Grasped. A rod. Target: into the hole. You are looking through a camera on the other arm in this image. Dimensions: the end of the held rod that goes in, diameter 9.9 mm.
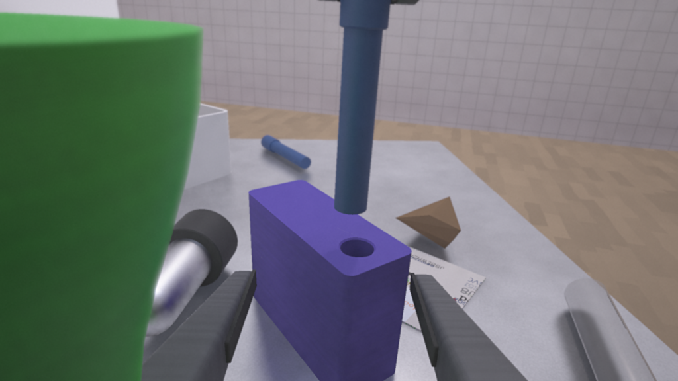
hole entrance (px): (357, 247)
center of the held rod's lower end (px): (350, 207)
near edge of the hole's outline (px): (356, 256)
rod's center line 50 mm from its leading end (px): (363, 27)
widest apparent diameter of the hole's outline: 34 px
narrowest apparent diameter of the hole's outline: 18 px
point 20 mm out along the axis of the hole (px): (361, 187)
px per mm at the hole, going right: 3.2
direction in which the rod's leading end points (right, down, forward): [-0.05, 0.91, 0.40]
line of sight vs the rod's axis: 64 degrees
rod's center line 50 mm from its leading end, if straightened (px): (361, 27)
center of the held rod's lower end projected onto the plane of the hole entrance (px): (348, 245)
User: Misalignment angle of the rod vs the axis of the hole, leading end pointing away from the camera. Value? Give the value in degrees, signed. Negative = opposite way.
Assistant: 0
